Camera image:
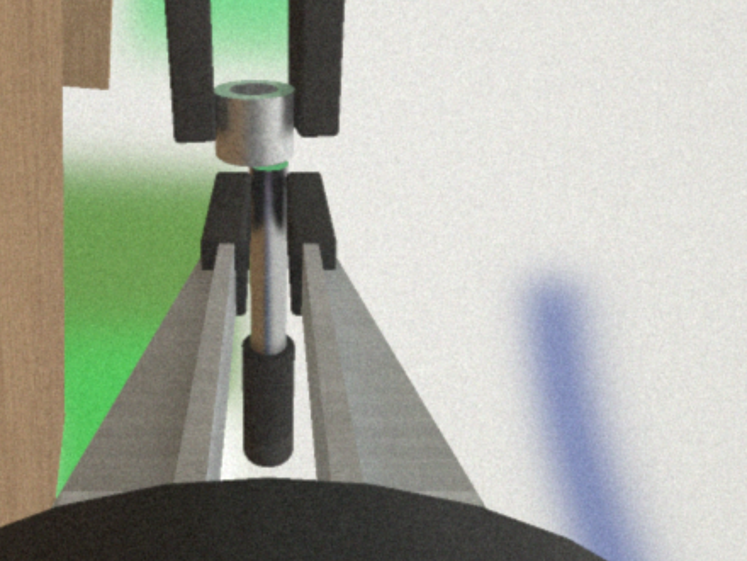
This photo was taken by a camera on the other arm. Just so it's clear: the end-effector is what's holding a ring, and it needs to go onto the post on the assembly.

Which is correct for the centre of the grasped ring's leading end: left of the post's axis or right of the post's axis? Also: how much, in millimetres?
3.7 mm left

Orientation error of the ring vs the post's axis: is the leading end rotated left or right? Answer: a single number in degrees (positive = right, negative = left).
0

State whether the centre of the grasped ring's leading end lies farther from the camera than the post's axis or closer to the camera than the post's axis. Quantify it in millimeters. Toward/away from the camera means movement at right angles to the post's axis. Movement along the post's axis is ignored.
16.5 mm closer

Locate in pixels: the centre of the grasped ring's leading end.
[254, 153]

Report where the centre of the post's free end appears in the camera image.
[268, 163]

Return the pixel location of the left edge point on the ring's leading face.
[215, 153]

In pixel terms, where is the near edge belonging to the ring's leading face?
[254, 167]

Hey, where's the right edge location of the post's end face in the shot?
[288, 163]

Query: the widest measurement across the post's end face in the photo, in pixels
40

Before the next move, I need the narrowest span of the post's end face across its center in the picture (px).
14

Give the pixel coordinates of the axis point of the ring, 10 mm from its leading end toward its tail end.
[253, 114]

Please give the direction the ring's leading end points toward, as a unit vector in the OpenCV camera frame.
[0.00, 0.91, 0.41]

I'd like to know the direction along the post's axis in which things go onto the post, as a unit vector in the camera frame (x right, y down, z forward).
[0.00, 0.92, 0.39]

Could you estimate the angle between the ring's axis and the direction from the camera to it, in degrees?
70

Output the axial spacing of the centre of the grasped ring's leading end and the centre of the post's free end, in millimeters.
8.5

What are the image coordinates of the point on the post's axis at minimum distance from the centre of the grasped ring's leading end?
[268, 133]

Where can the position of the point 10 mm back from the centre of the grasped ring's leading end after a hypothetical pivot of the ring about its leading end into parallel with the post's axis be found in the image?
[254, 113]

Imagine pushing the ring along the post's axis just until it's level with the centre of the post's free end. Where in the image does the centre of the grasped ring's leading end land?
[254, 185]
